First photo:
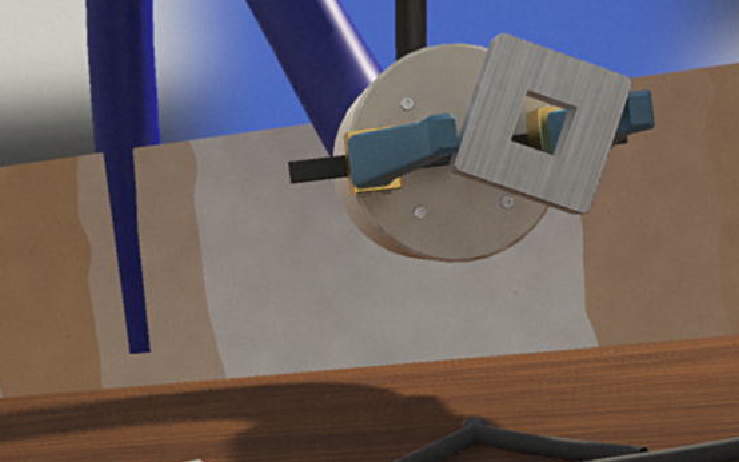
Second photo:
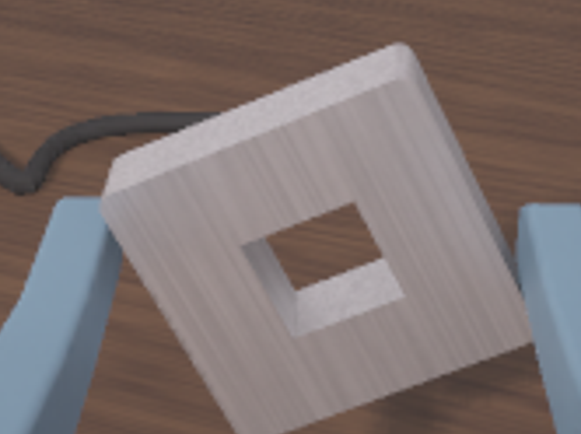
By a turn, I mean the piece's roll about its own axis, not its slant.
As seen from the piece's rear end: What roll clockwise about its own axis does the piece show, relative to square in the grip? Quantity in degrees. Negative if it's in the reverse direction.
-25.6
